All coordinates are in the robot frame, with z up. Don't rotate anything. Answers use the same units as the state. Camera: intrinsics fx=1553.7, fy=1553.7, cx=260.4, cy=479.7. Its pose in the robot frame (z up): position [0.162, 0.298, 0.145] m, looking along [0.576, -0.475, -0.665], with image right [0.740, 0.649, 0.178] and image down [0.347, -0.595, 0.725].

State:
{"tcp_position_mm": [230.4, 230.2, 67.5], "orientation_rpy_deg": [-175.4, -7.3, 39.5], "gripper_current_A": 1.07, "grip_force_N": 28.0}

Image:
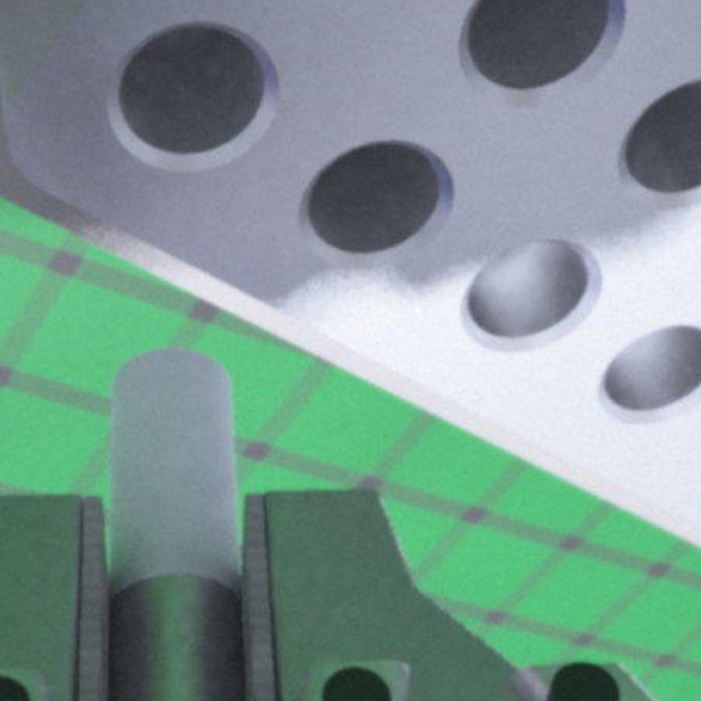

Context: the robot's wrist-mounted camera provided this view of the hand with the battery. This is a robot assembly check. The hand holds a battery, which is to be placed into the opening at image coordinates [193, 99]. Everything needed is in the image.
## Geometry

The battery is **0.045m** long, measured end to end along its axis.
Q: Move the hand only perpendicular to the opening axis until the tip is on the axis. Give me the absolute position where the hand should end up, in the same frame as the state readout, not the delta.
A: [222.4, 247.0, 67.5]
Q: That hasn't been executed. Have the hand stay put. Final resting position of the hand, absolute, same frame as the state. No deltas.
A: [230.4, 230.2, 67.5]
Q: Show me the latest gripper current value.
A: 1.07 A
